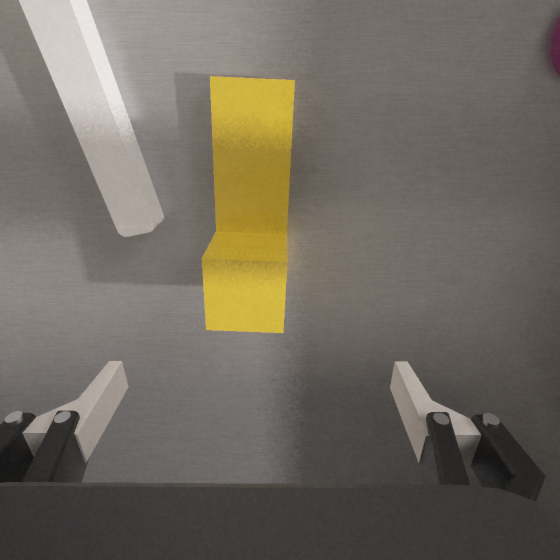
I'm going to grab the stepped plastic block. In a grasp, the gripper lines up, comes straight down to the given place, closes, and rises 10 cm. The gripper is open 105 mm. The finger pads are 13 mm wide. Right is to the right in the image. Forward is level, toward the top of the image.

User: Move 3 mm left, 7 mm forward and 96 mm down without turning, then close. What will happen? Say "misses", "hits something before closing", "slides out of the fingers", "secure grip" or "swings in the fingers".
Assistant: secure grip

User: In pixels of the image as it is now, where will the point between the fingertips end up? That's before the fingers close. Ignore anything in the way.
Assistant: [263, 260]

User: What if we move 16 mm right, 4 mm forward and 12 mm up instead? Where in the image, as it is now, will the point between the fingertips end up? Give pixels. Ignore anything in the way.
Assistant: [301, 390]

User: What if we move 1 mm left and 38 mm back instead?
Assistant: [258, 442]

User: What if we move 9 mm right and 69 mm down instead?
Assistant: [282, 291]

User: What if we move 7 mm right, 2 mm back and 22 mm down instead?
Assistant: [277, 344]
